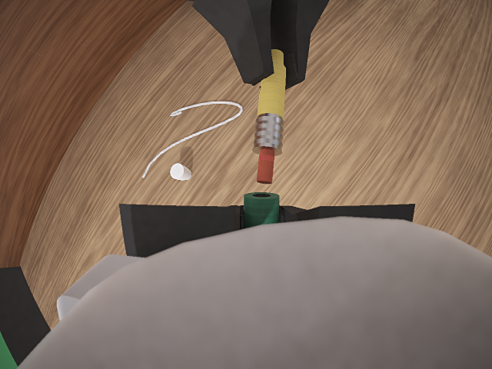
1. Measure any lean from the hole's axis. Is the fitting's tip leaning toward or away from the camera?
It's leaning toward the camera.
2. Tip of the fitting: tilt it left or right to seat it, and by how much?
Right by 5°
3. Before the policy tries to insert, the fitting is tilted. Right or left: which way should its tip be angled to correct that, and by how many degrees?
Right, 5 degrees
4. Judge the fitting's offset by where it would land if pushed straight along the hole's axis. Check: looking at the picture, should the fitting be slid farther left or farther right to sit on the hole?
Farther left
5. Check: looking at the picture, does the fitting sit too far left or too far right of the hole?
Too far right
